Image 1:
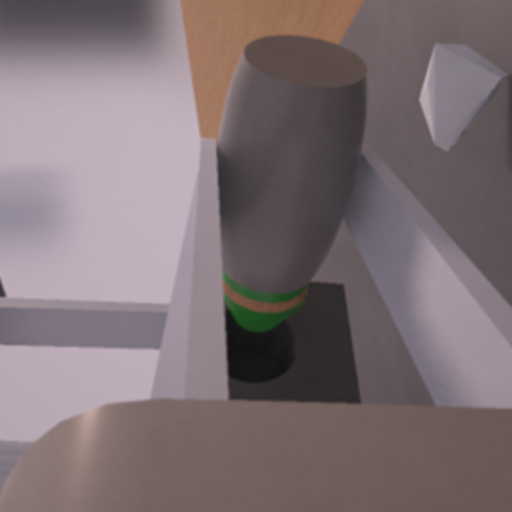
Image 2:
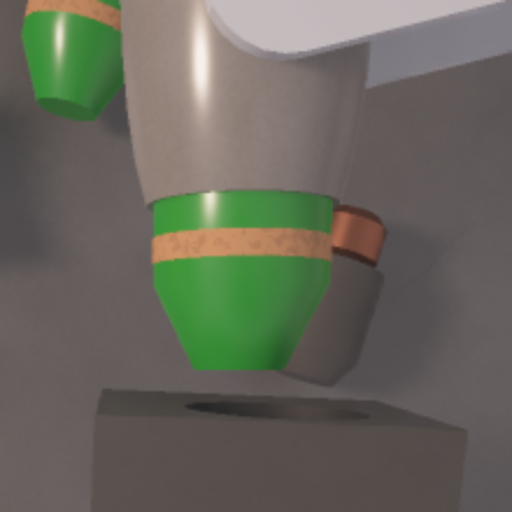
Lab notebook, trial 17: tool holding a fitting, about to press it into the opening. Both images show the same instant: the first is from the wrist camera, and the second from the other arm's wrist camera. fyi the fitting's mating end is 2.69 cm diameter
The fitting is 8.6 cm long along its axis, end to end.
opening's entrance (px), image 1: (251, 342)
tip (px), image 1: (255, 314)
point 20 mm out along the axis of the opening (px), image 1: (257, 299)
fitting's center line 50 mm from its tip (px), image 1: (280, 185)
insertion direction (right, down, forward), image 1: [-0.06, 0.80, 0.60]
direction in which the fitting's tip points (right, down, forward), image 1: [-0.10, 0.82, 0.56]
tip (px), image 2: (238, 369)
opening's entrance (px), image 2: (276, 410)
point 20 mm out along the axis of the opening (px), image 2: (286, 277)
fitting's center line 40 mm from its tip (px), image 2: (244, 93)
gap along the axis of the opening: 6.0 mm
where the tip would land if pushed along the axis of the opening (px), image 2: (236, 408)
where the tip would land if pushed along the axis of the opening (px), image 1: (254, 326)

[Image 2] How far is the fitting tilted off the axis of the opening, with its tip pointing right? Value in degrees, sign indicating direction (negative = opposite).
2.9

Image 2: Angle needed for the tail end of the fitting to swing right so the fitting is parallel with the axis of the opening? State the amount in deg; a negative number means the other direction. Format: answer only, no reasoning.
2.9

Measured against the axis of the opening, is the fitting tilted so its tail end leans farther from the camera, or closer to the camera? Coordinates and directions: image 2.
farther

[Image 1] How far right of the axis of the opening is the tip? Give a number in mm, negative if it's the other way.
0.3
